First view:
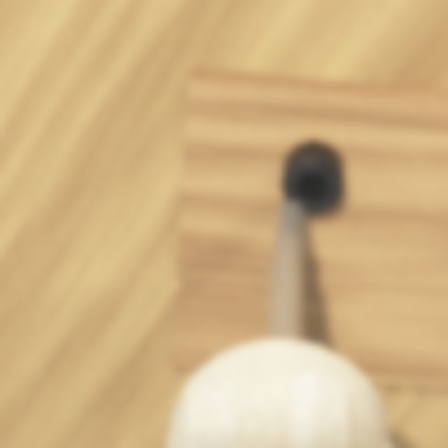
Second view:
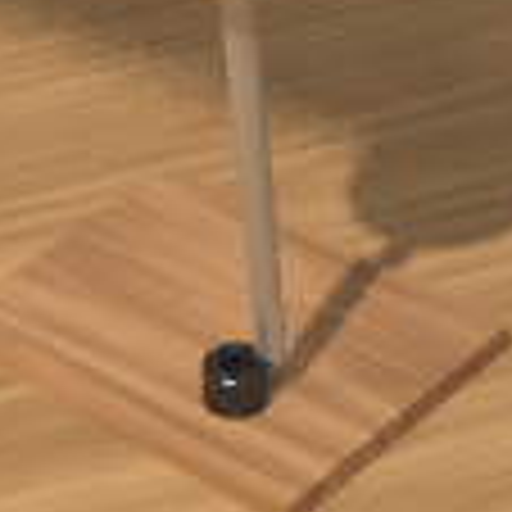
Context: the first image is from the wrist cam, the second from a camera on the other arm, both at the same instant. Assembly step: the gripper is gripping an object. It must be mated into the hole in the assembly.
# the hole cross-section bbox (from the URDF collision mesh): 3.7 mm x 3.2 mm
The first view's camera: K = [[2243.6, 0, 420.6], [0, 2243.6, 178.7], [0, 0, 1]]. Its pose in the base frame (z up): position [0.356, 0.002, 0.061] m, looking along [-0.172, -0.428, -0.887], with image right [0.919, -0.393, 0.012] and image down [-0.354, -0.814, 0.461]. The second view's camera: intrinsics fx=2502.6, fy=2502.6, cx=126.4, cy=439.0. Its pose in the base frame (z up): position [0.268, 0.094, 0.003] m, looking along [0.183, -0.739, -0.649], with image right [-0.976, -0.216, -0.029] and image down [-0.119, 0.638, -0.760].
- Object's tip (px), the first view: (289, 211)
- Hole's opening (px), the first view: (312, 188)
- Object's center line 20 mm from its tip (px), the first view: (286, 288)
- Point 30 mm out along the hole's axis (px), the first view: (302, 334)
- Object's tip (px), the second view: (271, 353)
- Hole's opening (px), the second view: (236, 361)
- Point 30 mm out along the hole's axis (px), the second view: (235, 104)
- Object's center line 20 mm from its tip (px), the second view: (256, 196)
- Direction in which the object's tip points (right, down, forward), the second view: [0.11, 0.71, 0.70]
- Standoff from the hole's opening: 0.3 mm
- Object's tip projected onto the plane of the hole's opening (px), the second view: (271, 355)
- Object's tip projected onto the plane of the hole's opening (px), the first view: (290, 210)
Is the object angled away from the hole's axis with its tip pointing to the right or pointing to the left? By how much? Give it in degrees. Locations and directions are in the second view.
4.6° right
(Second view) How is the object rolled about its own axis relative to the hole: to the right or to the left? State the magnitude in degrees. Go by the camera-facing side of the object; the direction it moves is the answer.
Hard to tell from this view: somewhere between 19.0° left and 20.0° right. I'd look again from closer, or from another side.
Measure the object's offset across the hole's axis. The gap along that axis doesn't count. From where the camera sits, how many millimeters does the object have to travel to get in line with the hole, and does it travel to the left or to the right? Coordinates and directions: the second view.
3.5 mm, to the left
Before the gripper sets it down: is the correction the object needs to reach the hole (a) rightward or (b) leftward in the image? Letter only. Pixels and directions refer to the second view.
b
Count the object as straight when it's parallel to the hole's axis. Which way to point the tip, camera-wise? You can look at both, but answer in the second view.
Toward the camera.
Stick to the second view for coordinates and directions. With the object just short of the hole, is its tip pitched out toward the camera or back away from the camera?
Back away from the camera
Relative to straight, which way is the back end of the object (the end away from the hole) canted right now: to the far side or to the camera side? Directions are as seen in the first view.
Camera side
